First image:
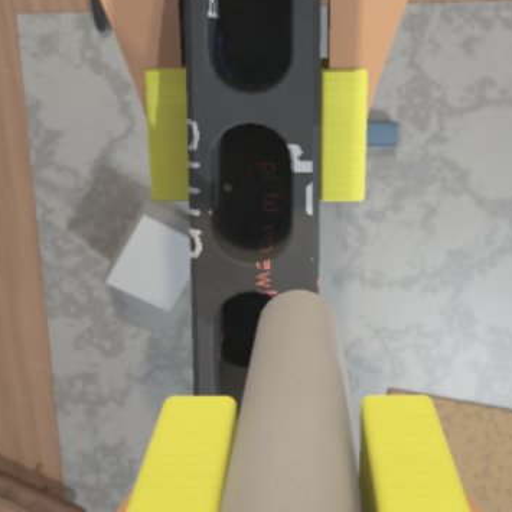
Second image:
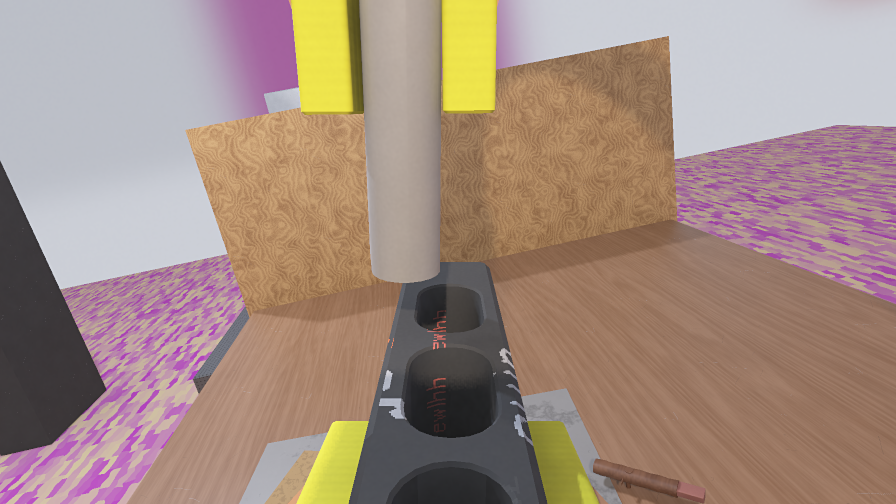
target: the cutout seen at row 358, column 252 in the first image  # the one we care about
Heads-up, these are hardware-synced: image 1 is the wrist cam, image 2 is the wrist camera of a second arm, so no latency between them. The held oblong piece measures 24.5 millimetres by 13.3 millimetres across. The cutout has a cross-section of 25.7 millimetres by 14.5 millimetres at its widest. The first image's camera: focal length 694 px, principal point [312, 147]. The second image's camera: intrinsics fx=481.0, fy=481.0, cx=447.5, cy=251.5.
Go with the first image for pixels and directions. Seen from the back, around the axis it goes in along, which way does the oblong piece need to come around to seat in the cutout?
Clockwise
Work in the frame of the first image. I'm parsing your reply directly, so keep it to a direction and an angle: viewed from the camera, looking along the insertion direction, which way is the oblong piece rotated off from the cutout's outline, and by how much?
counterclockwise 10°
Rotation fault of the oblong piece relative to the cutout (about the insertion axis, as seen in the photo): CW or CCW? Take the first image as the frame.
CCW
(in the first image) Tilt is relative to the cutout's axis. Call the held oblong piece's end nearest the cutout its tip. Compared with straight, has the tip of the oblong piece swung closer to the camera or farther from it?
farther
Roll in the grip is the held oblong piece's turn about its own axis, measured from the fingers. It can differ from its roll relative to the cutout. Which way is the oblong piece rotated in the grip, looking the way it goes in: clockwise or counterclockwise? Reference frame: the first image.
counterclockwise
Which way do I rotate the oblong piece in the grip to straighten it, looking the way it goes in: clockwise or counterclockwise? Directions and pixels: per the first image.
clockwise
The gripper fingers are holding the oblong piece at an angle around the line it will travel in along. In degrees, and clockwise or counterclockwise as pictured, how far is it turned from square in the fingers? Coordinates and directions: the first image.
10 degrees, counterclockwise
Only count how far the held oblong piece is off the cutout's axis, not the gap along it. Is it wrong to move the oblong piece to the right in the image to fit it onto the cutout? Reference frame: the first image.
Yes
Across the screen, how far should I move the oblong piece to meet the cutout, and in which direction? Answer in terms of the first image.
9 mm to the left
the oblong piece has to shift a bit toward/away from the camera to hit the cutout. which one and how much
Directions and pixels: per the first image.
away, 7 mm
